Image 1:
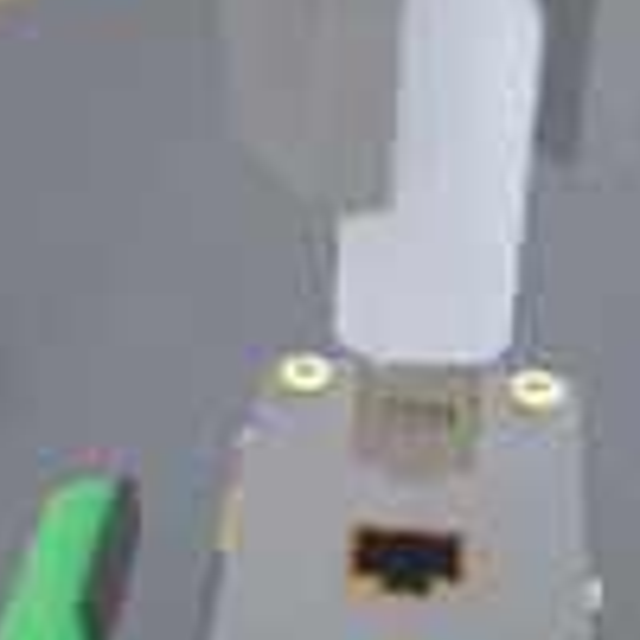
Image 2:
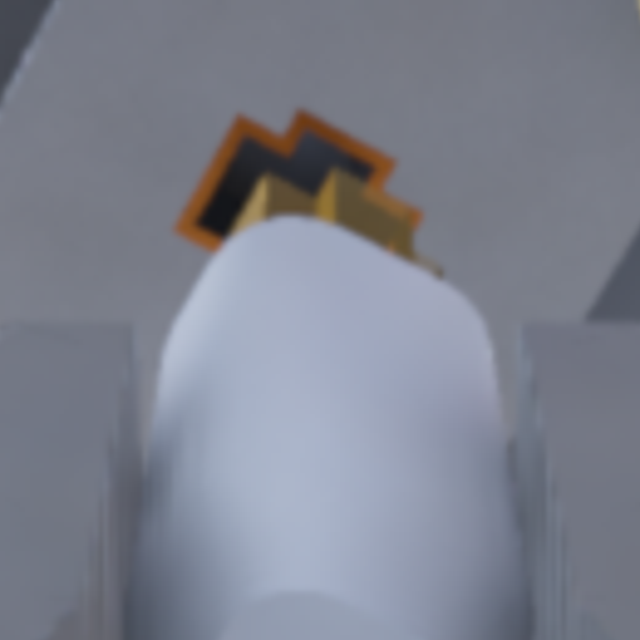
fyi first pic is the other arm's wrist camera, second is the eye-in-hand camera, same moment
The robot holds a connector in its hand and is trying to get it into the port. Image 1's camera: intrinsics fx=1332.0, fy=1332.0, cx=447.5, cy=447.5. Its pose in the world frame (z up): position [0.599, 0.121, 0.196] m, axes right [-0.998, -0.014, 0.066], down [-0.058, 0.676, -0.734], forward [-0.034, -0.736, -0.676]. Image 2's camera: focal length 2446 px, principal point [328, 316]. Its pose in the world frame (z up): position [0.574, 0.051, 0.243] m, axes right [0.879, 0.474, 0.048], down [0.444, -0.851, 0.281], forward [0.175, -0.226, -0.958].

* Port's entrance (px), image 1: [407, 554]
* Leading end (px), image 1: [414, 452]
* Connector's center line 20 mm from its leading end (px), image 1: [426, 281]
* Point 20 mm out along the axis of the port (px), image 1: [416, 421]
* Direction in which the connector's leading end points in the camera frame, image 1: [-0.07, 0.80, 0.60]
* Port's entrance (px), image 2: [298, 222]
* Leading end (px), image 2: [327, 264]
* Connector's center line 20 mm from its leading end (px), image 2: [327, 397]
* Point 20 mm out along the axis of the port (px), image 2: [311, 306]
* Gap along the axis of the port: 18 mm
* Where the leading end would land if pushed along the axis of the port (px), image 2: [314, 193]
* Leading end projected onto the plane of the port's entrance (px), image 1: [406, 569]
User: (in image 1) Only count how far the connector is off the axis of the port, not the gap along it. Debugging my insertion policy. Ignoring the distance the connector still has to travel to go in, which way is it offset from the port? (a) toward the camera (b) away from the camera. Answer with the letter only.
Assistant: a
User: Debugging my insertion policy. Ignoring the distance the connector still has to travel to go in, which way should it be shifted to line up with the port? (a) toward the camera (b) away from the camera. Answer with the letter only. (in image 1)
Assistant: b
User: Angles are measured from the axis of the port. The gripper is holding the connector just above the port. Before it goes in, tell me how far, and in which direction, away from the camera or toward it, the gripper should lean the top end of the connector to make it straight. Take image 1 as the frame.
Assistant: 6 degrees, toward the camera
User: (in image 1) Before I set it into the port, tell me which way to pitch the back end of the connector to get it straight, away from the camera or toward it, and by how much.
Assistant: Toward the camera by 6°
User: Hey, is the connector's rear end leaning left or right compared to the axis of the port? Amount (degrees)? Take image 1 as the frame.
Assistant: 0 degrees
